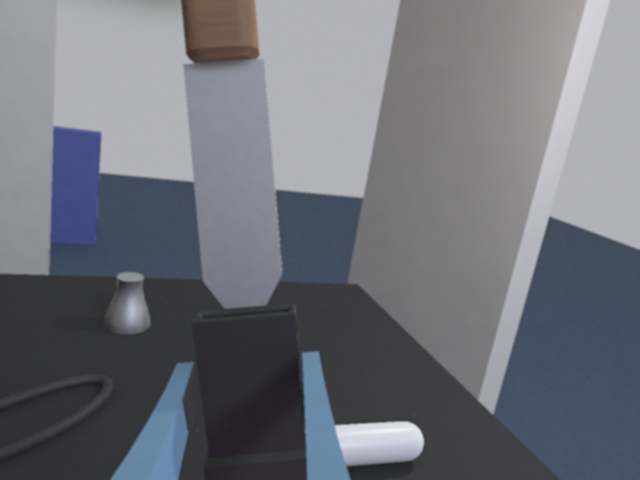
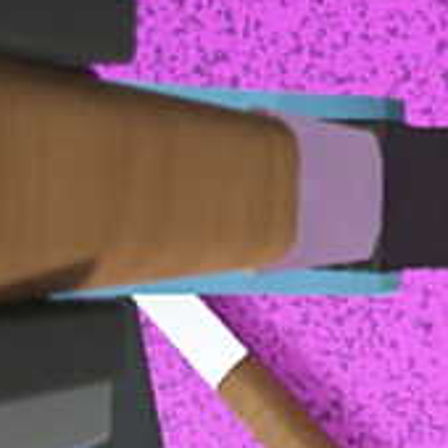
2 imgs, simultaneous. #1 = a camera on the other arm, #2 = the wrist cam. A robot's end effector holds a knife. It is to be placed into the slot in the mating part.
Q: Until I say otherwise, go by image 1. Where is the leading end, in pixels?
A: [245, 306]
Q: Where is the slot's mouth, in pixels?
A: [244, 312]
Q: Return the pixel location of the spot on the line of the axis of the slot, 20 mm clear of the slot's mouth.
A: [237, 239]
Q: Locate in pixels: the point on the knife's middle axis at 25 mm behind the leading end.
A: [237, 214]
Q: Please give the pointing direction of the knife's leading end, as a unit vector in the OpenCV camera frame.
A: [0.08, 1.00, 0.06]
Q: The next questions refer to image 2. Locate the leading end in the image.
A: [379, 196]
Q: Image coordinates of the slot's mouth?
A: [362, 195]
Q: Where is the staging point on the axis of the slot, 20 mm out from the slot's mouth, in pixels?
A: [309, 194]
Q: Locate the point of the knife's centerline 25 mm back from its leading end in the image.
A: [340, 194]
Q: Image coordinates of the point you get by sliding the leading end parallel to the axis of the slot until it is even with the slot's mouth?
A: [380, 196]
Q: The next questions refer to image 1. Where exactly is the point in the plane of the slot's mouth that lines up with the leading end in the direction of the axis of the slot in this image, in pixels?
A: [245, 307]
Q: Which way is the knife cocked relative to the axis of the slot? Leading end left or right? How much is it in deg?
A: 1° left
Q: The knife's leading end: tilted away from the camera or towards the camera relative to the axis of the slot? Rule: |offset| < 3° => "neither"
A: towards
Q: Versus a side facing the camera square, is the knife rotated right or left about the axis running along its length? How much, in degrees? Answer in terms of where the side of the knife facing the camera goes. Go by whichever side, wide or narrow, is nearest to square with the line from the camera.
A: 7° left
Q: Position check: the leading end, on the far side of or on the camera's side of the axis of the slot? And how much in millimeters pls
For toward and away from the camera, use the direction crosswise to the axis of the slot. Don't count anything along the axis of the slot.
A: 3.4 mm to the far side
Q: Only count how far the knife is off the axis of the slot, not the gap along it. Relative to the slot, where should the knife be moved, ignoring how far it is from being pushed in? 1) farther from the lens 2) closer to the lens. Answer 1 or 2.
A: 2
